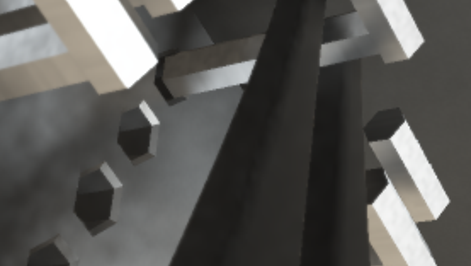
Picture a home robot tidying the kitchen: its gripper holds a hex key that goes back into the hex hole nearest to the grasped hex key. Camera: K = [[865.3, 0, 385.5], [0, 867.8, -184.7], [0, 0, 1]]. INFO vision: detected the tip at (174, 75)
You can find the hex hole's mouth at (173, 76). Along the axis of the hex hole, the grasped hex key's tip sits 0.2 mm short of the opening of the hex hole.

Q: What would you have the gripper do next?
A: It's lined up and straight, so guide it straight in.
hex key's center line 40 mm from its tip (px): (402, 23)
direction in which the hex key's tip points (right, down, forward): [-0.89, 0.29, 0.36]
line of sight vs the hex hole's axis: 51 degrees
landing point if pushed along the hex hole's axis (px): (173, 75)
